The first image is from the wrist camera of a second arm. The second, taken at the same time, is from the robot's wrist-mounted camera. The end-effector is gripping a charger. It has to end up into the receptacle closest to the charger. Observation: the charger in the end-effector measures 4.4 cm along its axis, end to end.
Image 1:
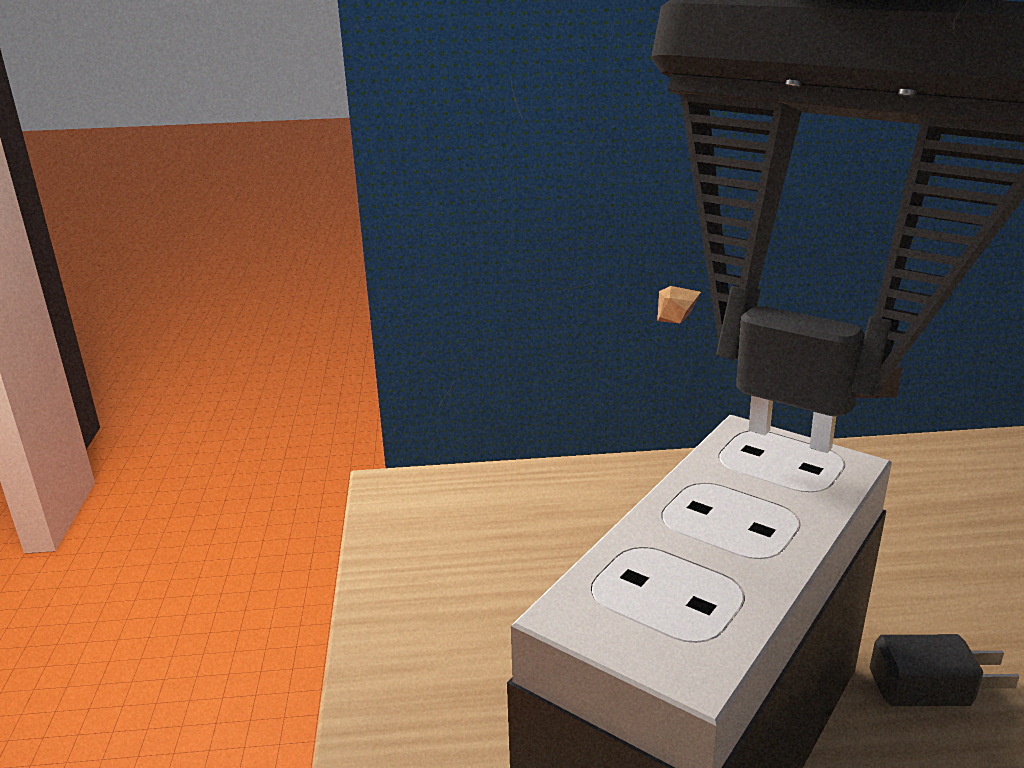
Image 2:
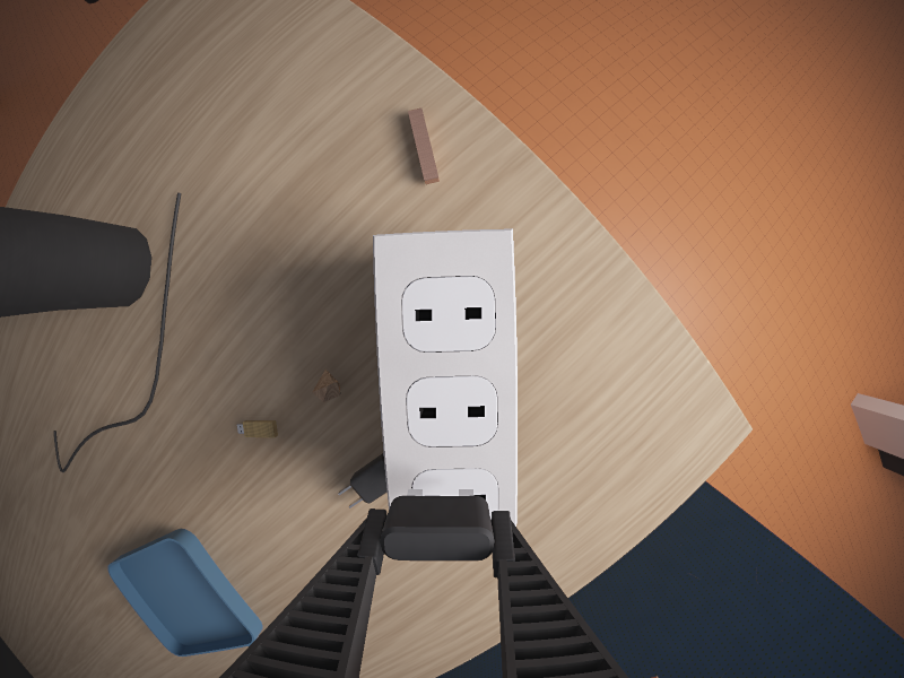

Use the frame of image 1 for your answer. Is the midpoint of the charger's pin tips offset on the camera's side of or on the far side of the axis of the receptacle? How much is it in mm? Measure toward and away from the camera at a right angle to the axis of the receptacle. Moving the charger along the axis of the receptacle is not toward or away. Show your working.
Image 1: leading end at (789, 440), receptacle at (781, 459)
Image 2: leading end at (440, 493), receptacle at (455, 500)
Let g be the gap along the axis, d the offset away from image 1's camera, and s the offset to the right in image 1
s ≈ 1.9 mm
In image 1 it looks 6.9 mm out along the axis: 0.86 g + 0.51 d = 6.9
In image 2 it looks -2.8 mm out along the axis: 0.45 g + 0.83 d + 0.34 s = -2.8
Solving: g = 15.5 mm, d = -12.5 mm
So: 12.5 mm to the camera's side
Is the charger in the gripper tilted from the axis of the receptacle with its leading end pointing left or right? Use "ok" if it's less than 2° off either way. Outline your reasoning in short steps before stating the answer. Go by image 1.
Leading end at (789, 440)
30 mm back along its center line: (797, 361)
If it were straight, that would be at (799, 361)
The difference has a component of 2.3 px left
At about 3.17 px/mm, that's 2.3 / 3.17 = 0.7 mm
Its tail end leans asin(0.7 / 30) = 1° that way, so its leading end points right
So: ok
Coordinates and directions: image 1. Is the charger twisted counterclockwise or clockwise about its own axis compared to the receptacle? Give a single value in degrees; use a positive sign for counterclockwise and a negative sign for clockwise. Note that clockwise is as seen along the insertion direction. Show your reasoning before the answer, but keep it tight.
Across its leading end, its midline runs from (750, 429) to (829, 451)
Matched to the receptacle, that would run from (750, 429) to (830, 451)
So it's rolled about 2° clockwise
So: -2
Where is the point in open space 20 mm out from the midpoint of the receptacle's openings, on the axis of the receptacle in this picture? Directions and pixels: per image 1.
(787, 411)
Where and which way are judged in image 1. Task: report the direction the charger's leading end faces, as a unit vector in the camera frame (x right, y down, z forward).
[0.04, 0.90, 0.44]
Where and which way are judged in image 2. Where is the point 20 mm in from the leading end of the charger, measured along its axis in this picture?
(439, 514)
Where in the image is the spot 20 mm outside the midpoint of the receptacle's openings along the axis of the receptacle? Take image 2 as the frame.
(454, 520)
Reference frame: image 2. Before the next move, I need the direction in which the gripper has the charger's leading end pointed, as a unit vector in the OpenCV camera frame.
[0.01, -0.08, 1.00]
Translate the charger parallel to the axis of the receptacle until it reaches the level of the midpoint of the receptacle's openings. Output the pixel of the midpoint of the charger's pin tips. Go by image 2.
(442, 479)
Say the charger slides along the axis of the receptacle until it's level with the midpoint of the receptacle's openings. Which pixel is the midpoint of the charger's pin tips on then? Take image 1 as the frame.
(784, 478)
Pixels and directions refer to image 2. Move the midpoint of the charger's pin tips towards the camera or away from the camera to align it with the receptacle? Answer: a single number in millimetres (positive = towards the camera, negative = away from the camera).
-10.7
